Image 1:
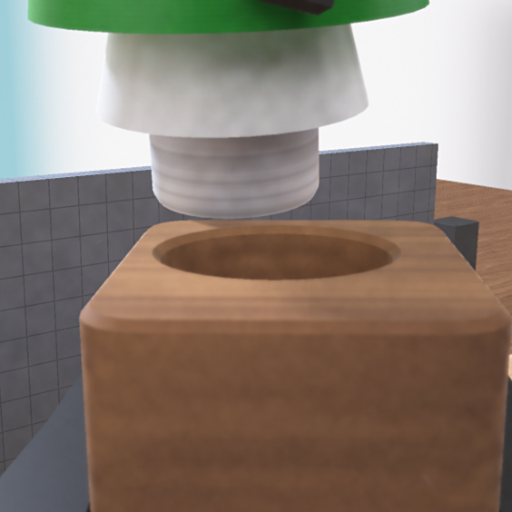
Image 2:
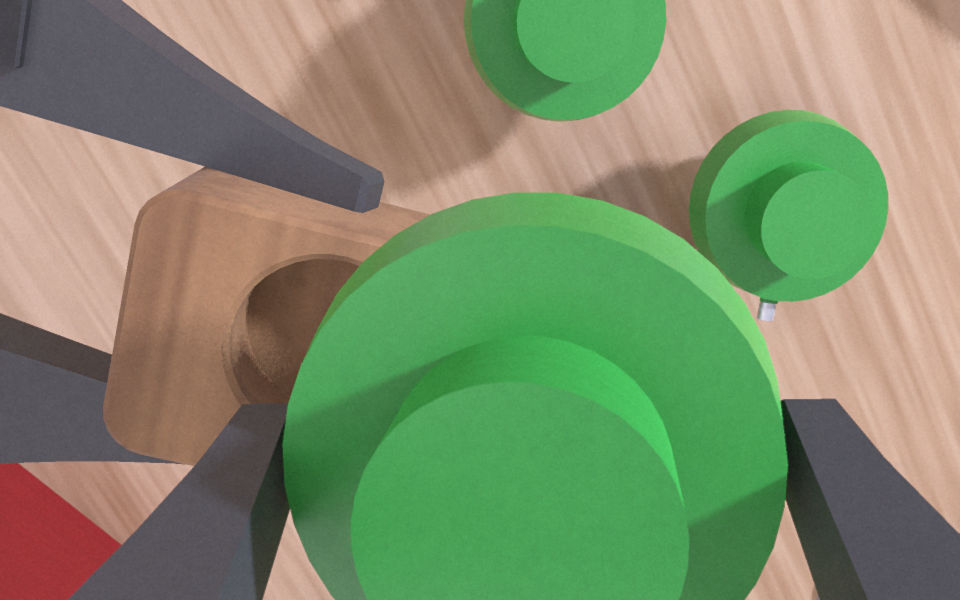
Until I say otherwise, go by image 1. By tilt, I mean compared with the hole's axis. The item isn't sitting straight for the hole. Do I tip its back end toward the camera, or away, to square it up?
Away
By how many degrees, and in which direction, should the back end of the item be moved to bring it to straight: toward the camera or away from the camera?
8.7°, away from the camera
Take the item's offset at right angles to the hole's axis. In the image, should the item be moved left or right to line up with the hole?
Right
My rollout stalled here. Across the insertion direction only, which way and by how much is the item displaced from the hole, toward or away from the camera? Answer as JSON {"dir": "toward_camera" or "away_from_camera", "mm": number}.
{"dir": "away_from_camera", "mm": 32}
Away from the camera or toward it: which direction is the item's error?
Away from the camera.
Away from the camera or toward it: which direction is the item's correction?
Toward the camera.
